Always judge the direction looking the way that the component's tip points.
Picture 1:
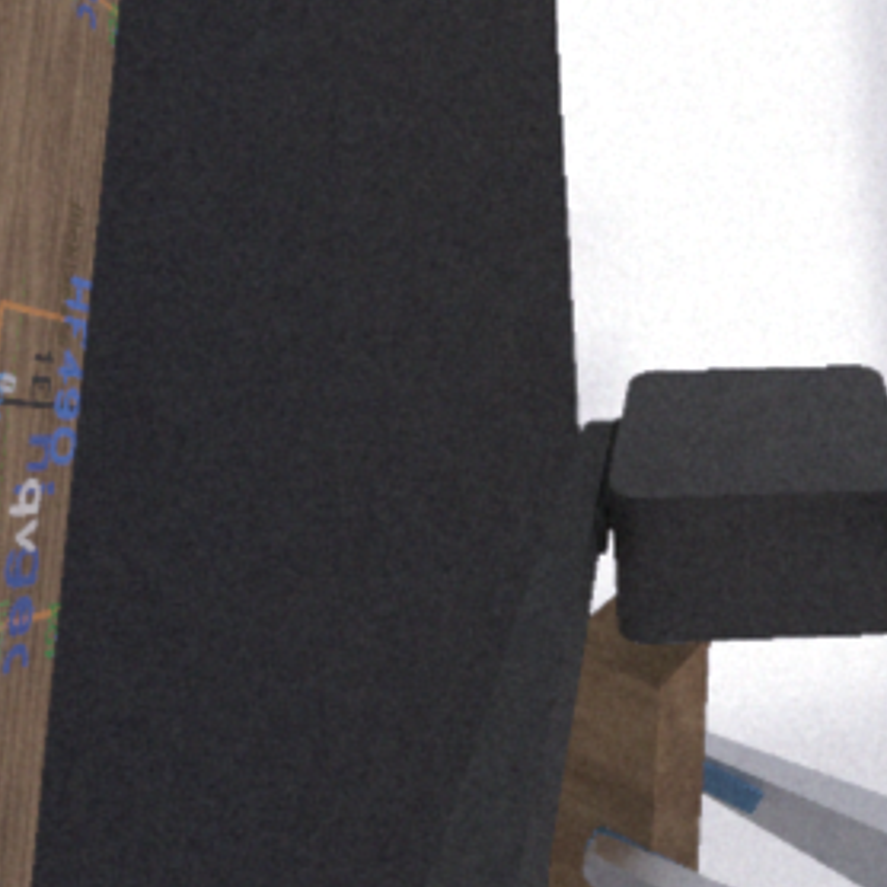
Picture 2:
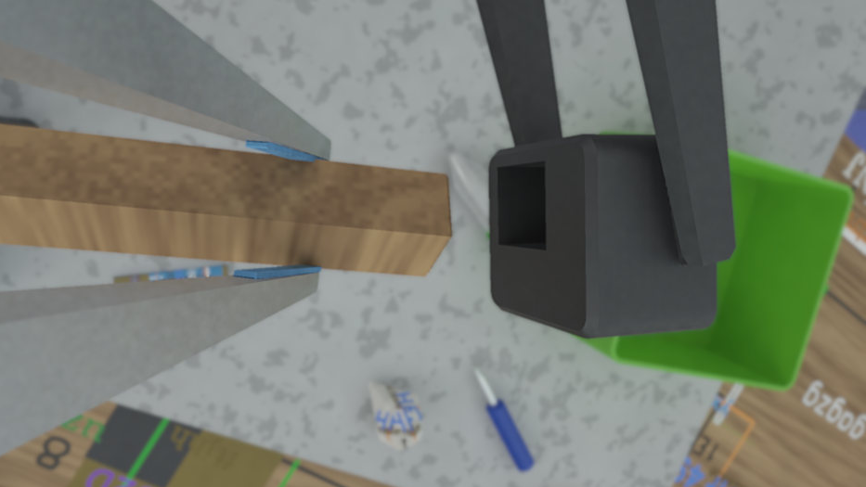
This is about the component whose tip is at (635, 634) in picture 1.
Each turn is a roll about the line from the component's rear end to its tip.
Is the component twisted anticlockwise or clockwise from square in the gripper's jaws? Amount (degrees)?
30° anticlockwise

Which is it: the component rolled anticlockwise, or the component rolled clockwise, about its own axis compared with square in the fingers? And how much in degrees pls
30° anticlockwise
